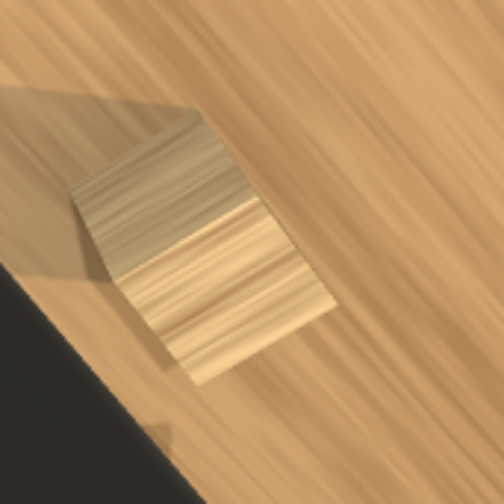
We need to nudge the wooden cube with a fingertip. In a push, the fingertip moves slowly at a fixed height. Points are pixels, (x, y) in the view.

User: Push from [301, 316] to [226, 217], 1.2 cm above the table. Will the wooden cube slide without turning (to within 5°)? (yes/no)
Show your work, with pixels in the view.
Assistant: In the view, it goes mostly up.
The center of mass is at [197, 244]. Projected to the push's height, it's at [187, 227].
The push's line passes right of the center of mass.
Pushing up, right of the center of mass, turns it counterclockwise.
Answer: no
